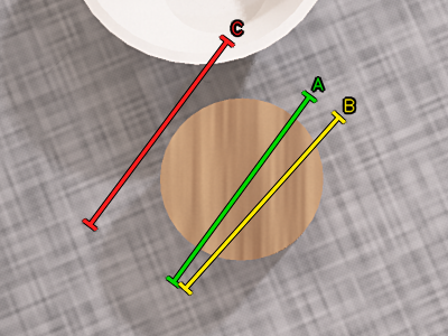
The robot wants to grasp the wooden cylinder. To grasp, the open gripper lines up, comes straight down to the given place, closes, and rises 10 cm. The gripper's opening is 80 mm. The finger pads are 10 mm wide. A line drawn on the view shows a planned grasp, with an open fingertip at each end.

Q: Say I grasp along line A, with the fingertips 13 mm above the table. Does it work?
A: Yes
